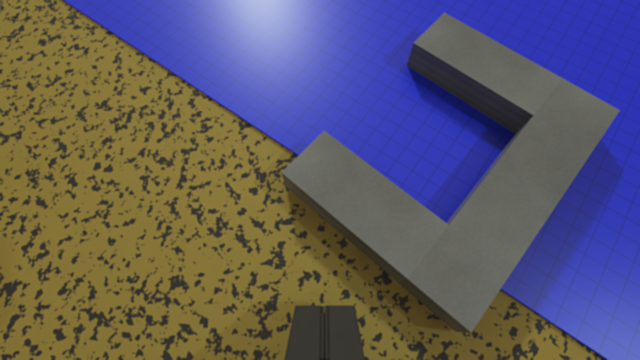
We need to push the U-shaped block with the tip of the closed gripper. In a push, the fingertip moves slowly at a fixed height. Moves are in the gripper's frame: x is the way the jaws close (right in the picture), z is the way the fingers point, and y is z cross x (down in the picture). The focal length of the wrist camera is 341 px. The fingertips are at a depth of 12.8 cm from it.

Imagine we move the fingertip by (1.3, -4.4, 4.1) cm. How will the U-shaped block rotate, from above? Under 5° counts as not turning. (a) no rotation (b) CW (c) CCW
b
